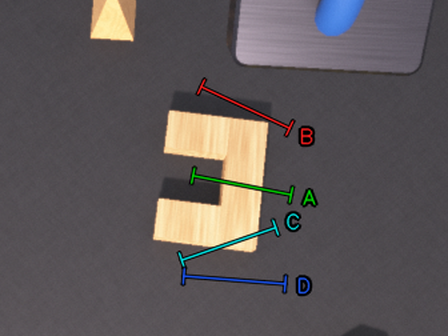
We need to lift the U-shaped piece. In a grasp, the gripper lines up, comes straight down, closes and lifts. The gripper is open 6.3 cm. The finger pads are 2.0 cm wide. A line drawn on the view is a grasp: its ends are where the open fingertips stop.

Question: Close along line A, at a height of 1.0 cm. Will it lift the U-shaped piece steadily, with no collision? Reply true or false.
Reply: true
